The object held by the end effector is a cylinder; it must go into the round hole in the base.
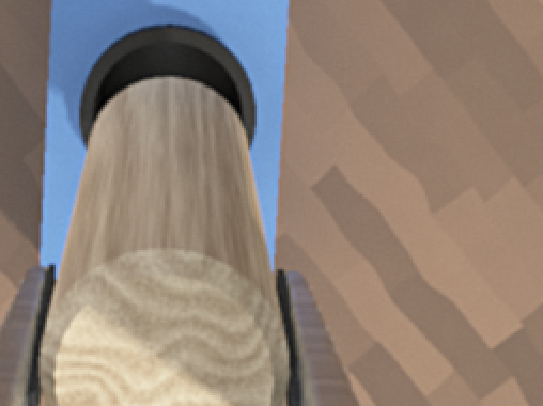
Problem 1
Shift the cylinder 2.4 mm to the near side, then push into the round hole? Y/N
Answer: No. Tilt the cylinder's rear end 2° to the near side, pivoting on its tip. Then make that move, and push it straight in.
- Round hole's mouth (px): (167, 116)
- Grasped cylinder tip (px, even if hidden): (168, 150)
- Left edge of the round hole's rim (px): (92, 114)
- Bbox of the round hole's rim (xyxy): [93, 41, 242, 189]
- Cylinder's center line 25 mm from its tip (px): (167, 214)
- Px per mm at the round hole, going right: 5.2
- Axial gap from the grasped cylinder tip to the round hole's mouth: 12.1 mm
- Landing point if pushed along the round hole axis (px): (168, 128)
